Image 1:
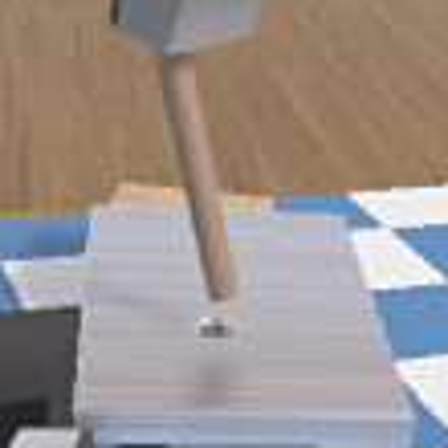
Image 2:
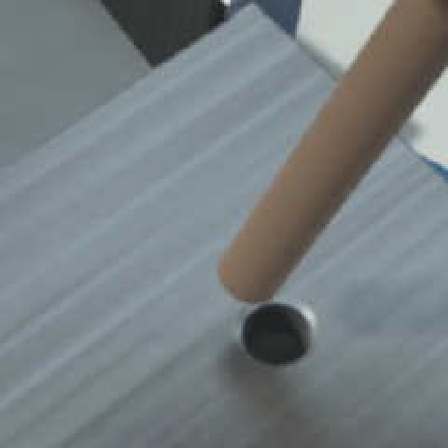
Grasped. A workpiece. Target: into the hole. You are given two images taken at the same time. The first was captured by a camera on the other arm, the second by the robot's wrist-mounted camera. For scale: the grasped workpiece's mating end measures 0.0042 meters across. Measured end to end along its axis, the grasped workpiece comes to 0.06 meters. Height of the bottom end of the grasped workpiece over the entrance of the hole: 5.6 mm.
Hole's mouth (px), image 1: (215, 328)
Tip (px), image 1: (224, 297)
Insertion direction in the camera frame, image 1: [-0.09, 0.90, 0.42]
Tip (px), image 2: (248, 275)
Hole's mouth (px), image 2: (276, 331)
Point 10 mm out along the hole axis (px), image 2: (281, 254)
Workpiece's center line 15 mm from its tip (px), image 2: (339, 147)
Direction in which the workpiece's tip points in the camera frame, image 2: [-0.47, 0.41, 0.78]
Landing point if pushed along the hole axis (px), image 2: (247, 317)
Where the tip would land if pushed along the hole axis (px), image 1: (222, 335)
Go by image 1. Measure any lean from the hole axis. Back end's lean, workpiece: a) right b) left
b
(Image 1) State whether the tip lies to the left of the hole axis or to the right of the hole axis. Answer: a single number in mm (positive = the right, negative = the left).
+1
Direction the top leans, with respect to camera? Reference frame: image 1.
Away from the camera.
